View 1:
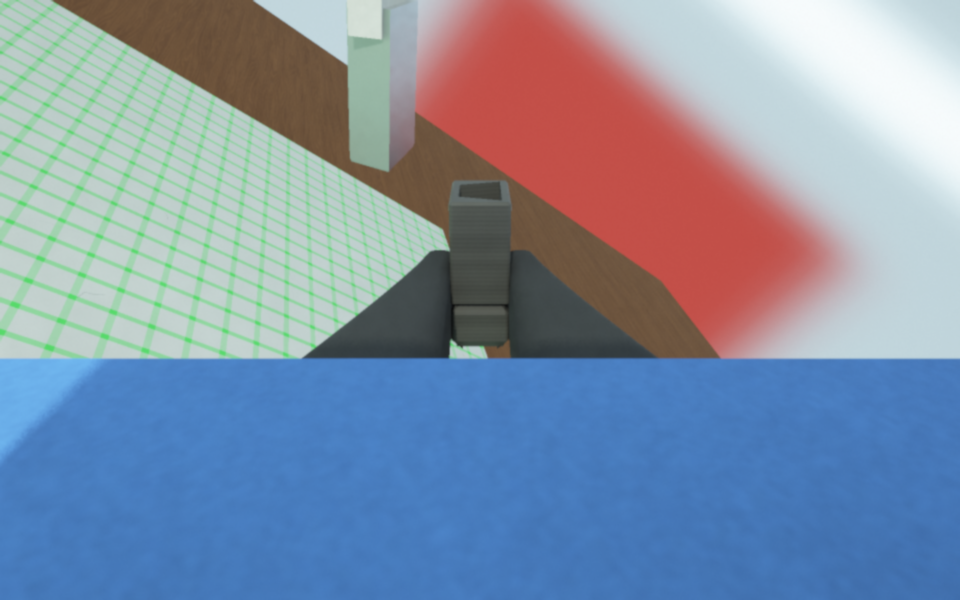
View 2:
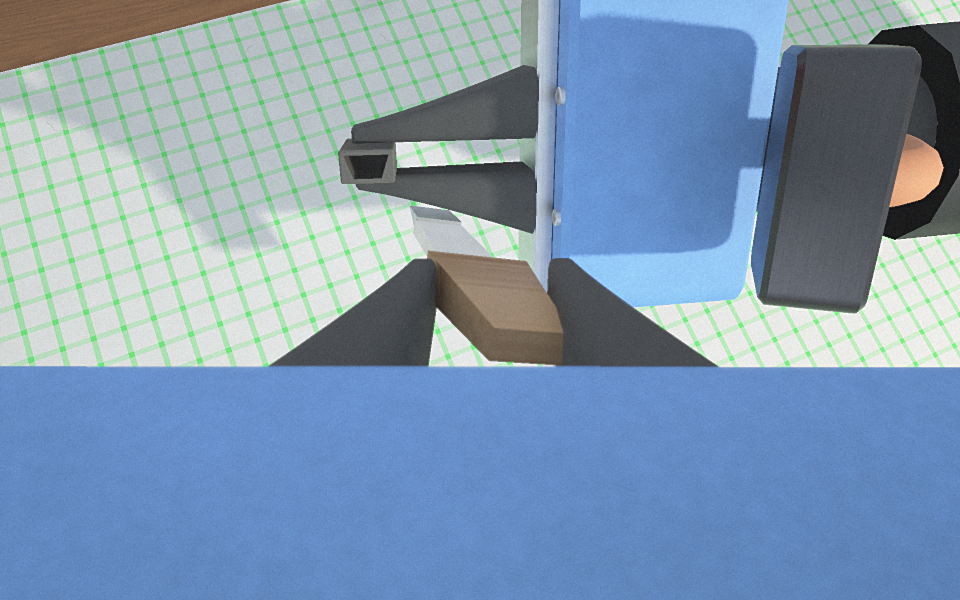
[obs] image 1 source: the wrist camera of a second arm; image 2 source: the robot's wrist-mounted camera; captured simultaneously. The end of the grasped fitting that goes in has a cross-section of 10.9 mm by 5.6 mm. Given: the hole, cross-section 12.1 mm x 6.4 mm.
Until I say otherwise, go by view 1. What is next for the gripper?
Swing the grasped fitting's back end 4 degrees left and 7 degrees farther from the camera, pivoting on its tip. Twist it 10 degrees counterclockwise, as seen from its back end. Move the grasped fitting 13.6 mm right and 14.9 mm farther from the camera. Then push it straight in.
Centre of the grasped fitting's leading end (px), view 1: (381, 156)
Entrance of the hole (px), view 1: (480, 190)
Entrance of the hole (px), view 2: (366, 167)
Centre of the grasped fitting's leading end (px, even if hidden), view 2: (428, 217)
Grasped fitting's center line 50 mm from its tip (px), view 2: (464, 263)
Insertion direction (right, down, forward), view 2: [-0.09, -0.38, 0.92]
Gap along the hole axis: 8.3 mm
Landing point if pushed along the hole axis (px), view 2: (427, 210)
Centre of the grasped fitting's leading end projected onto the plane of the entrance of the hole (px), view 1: (384, 219)
